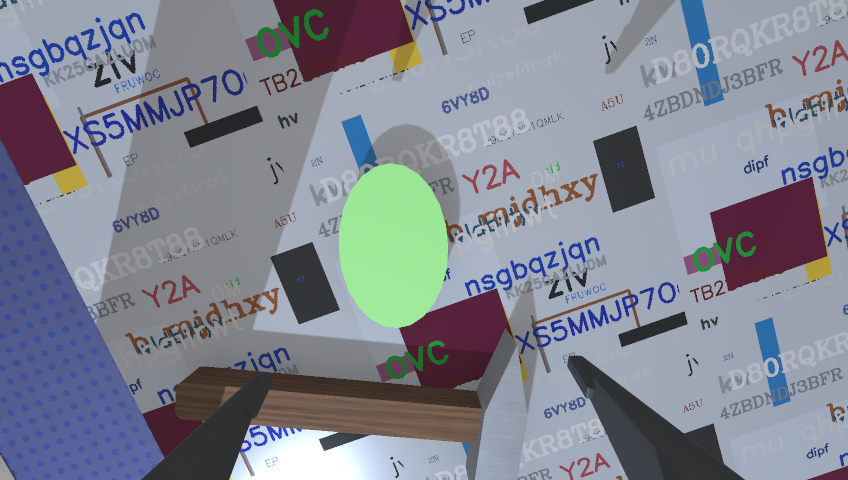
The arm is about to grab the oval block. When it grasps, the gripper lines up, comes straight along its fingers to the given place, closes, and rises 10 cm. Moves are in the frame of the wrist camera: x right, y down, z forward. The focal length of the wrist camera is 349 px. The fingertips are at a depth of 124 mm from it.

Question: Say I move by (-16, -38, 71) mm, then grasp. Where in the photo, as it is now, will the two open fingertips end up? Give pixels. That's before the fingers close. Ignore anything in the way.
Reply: (298, 257) and (487, 248)

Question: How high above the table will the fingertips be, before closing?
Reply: 9 mm

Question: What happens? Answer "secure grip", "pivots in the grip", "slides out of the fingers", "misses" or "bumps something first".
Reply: secure grip
